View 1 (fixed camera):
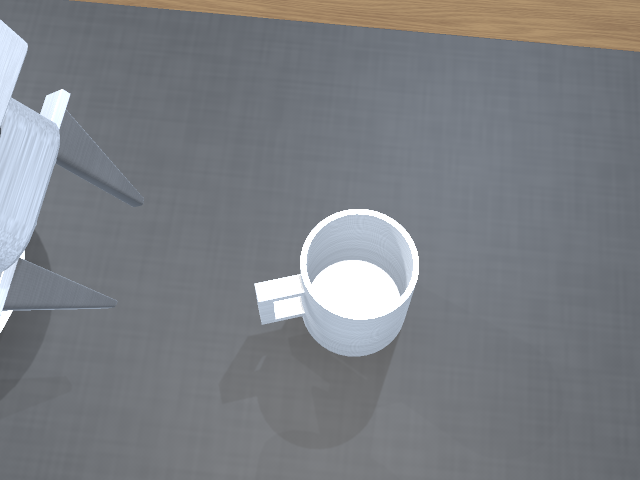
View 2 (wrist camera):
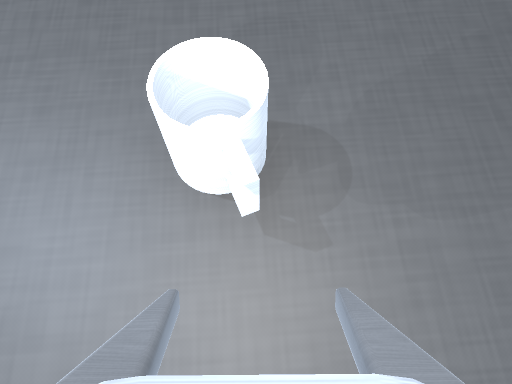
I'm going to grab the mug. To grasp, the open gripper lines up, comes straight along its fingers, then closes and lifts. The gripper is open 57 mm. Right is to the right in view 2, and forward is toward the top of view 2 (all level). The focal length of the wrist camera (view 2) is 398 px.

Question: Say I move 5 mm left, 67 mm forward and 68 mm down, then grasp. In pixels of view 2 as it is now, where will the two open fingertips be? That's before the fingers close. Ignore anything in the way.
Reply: (200, 205) and (296, 204)

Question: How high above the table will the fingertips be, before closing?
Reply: 40 mm

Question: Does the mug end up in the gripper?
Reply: No
